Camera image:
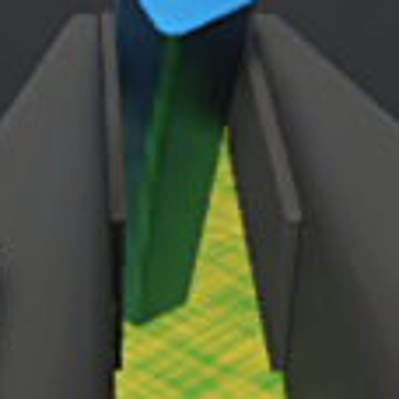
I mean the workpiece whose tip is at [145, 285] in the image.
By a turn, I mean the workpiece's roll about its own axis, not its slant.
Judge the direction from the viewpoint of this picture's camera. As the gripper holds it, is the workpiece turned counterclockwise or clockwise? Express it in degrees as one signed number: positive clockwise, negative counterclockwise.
-28
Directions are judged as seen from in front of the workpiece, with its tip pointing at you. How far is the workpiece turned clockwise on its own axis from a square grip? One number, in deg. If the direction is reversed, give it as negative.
+28
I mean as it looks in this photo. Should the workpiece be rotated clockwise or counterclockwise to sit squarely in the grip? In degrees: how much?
clockwise, 28°
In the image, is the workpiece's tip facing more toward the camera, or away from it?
away
